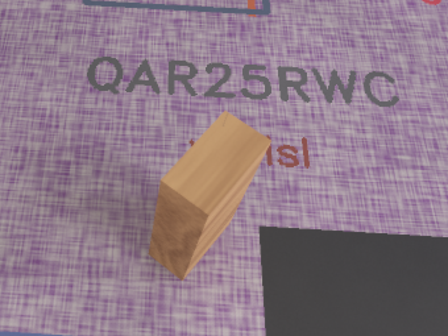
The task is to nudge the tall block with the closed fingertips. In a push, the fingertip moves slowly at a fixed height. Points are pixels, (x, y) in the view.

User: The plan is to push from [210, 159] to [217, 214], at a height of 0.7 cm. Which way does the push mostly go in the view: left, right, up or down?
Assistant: down

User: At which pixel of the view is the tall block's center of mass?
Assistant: [201, 205]

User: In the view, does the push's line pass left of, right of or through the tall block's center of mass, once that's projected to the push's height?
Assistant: Right of it

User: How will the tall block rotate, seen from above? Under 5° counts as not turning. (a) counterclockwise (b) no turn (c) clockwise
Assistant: c
